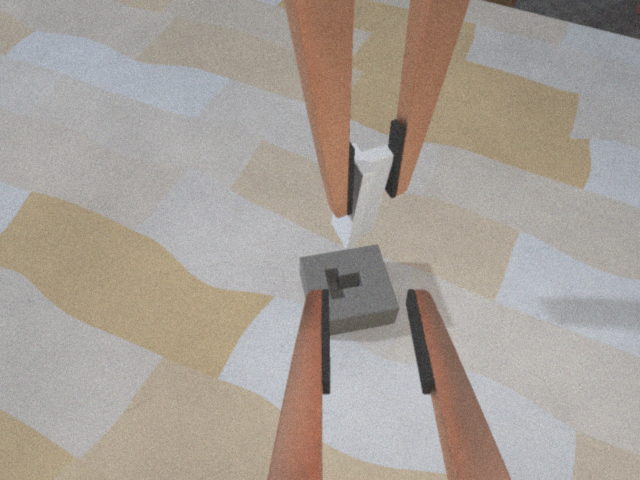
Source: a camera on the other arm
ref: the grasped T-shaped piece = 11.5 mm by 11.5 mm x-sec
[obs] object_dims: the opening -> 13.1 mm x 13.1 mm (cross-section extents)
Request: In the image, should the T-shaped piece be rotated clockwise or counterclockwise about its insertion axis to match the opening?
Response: clockwise

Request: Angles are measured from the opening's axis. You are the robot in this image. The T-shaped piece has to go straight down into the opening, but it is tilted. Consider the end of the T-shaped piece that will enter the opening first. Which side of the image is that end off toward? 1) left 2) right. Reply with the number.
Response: 1

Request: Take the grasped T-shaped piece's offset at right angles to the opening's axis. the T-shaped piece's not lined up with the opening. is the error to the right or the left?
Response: to the right

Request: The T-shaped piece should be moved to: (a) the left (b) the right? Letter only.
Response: a
